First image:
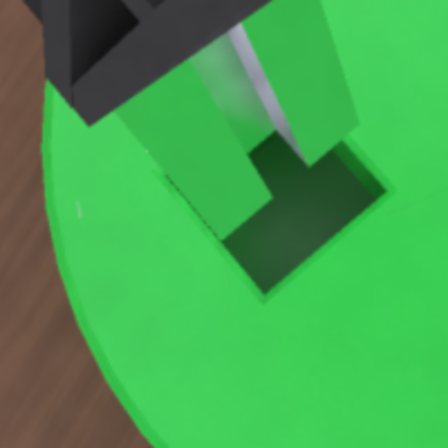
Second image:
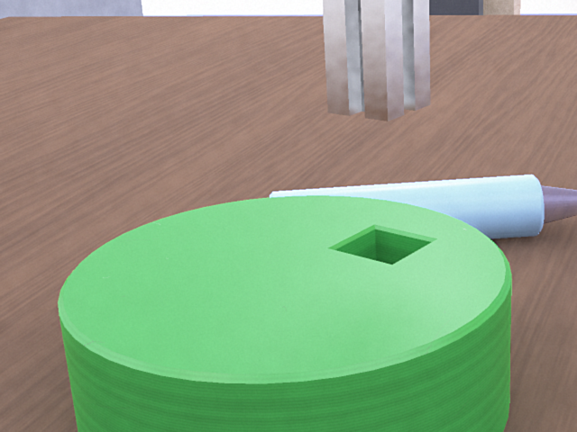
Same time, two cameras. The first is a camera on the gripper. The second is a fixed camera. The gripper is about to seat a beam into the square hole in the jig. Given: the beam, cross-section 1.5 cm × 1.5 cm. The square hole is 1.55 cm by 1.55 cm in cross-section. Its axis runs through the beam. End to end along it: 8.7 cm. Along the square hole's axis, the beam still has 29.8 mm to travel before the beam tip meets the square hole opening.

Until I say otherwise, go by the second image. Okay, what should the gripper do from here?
It's lined up and straight, so guide it straight in.
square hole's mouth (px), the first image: (273, 180)
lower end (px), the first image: (233, 114)
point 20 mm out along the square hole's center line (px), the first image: (249, 138)
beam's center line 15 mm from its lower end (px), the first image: (208, 72)
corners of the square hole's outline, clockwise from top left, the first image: (162, 172), (283, 71), (387, 189), (263, 294)
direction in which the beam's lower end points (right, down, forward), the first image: [0.19, 0.31, 0.93]
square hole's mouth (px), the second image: (382, 243)
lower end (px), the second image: (379, 108)
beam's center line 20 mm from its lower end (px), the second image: (376, 10)
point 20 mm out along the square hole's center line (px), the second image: (379, 154)
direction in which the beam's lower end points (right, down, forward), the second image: [0.06, 0.94, 0.34]
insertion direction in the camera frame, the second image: [0.07, 0.94, 0.34]
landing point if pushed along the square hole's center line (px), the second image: (383, 243)
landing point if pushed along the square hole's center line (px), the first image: (271, 181)
